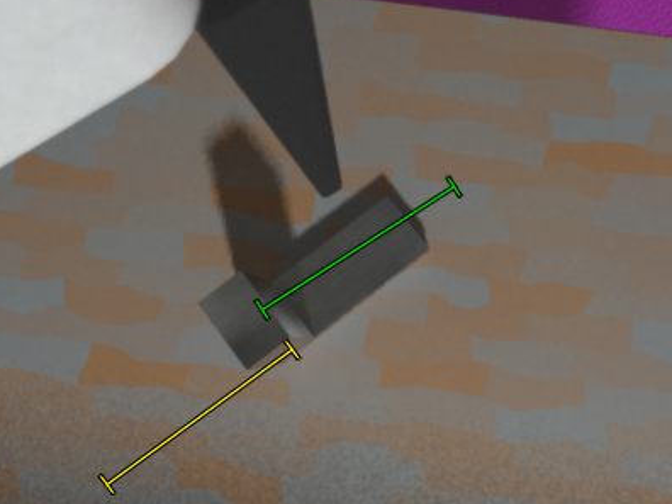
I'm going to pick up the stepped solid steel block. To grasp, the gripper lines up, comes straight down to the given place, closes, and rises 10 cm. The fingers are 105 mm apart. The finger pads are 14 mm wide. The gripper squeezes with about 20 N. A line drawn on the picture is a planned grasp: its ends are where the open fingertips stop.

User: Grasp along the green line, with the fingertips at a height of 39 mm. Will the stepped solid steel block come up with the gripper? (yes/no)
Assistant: no
